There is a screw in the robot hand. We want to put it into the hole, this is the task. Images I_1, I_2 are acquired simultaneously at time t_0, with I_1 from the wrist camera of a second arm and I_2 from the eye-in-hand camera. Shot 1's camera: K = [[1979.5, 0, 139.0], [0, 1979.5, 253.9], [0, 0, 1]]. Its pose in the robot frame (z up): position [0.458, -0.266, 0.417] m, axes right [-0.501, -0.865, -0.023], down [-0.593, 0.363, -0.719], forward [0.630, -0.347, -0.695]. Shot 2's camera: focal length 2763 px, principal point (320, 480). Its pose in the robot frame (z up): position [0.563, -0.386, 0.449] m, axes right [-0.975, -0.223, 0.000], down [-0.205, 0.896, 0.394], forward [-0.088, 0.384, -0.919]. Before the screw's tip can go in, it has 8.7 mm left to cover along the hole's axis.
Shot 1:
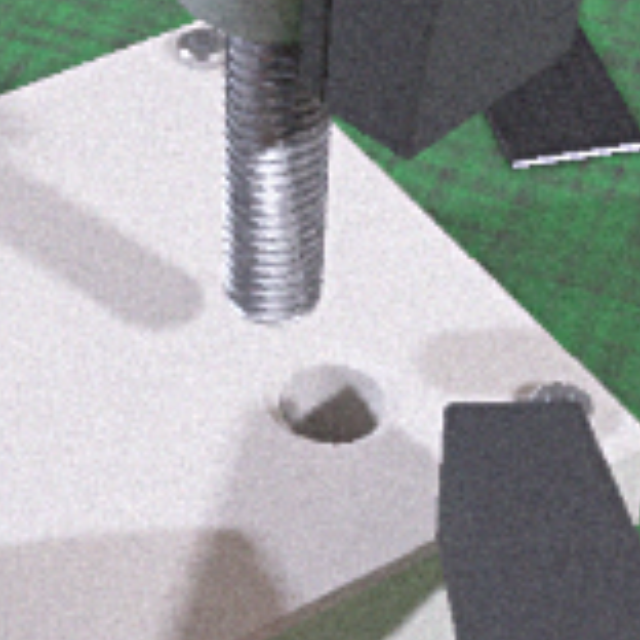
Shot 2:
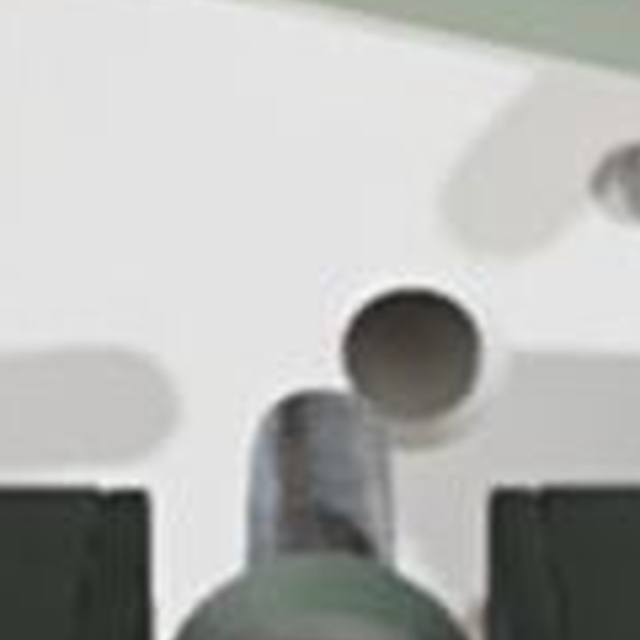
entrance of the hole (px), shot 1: (333, 392)
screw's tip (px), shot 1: (272, 292)
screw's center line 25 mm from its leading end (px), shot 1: (280, 41)
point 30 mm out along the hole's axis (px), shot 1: (352, 106)
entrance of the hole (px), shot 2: (412, 362)
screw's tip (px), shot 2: (319, 447)
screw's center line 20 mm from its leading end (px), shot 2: (319, 602)
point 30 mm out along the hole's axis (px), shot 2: (430, 580)
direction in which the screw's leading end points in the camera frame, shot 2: [0.00, -0.39, 0.92]
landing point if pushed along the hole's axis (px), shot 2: (319, 390)
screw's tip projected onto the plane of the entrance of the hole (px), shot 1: (269, 368)

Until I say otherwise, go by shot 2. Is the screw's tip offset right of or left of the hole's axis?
left

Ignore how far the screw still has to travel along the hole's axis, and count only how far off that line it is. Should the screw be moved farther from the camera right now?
No

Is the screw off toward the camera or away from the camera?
away from the camera

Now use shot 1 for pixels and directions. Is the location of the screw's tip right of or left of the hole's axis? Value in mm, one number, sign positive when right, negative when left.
-5.2

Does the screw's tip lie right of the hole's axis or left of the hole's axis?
left
